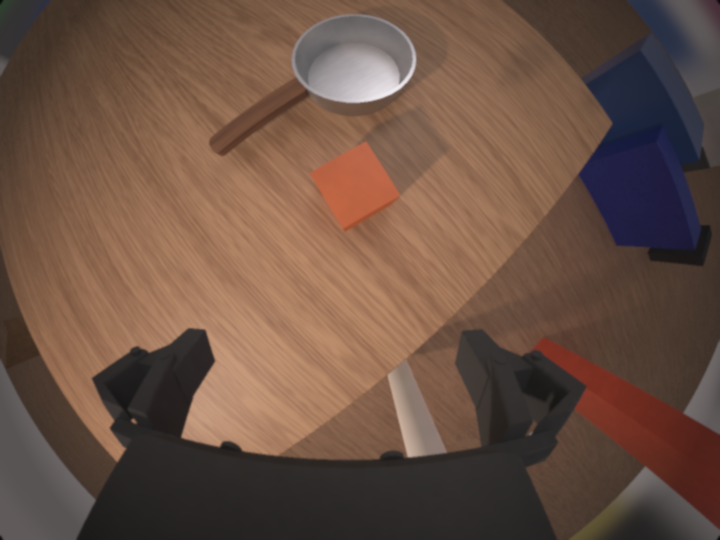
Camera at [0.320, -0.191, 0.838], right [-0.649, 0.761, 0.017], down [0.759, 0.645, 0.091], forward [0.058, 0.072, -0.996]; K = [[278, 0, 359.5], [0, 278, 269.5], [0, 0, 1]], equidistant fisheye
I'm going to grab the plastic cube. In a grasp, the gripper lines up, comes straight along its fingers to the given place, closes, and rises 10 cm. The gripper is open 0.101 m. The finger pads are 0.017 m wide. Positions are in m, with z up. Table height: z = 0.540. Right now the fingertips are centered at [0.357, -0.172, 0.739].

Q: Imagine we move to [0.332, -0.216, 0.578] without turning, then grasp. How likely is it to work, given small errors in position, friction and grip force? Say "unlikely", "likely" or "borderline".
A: unlikely

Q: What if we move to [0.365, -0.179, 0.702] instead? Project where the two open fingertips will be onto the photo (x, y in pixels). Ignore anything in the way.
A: [226, 324] and [413, 326]

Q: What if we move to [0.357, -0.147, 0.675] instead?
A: [289, 336] and [448, 334]

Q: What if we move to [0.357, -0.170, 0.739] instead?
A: [214, 349] and [461, 351]

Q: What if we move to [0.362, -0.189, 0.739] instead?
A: [179, 327] and [421, 333]

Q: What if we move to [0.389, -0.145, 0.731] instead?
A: [233, 417] and [441, 420]

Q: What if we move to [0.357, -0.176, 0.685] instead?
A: [248, 310] and [420, 310]

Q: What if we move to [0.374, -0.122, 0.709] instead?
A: [295, 405] and [475, 398]

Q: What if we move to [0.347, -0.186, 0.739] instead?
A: [198, 306] and [452, 306]
